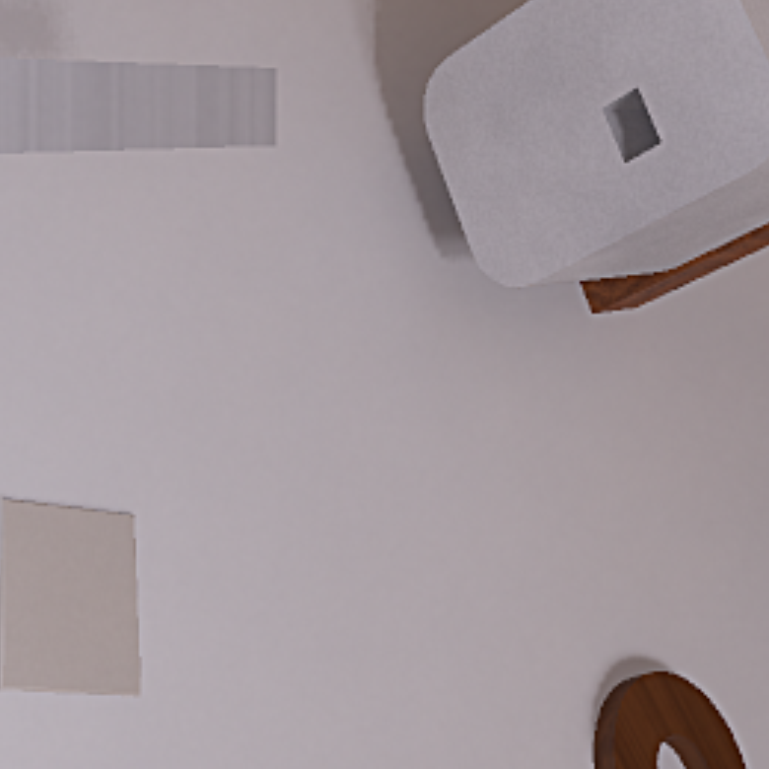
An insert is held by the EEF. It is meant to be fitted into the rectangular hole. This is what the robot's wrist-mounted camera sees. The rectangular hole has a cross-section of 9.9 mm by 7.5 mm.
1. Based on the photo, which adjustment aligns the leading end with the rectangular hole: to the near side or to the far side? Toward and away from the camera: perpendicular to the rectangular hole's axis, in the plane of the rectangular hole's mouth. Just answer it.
far side

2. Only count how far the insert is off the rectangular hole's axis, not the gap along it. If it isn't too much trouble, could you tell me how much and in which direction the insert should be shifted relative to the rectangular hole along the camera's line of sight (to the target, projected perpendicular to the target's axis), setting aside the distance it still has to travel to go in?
4 mm away from the camera

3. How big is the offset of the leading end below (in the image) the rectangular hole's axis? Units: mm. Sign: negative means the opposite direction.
-2

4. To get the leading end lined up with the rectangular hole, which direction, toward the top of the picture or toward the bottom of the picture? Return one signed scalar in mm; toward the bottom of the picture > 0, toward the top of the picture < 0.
2

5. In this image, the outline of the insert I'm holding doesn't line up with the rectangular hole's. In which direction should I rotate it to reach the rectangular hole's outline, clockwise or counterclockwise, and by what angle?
Counterclockwise, 27°.

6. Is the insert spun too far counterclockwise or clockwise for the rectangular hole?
Clockwise

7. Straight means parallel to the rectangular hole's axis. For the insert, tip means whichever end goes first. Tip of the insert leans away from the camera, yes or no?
Yes
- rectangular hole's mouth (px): [631, 125]
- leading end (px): [255, 106]
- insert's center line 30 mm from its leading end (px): [73, 106]
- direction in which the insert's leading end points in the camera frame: [0.63, 0.00, 0.77]
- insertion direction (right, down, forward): [0.75, 0.01, 0.66]
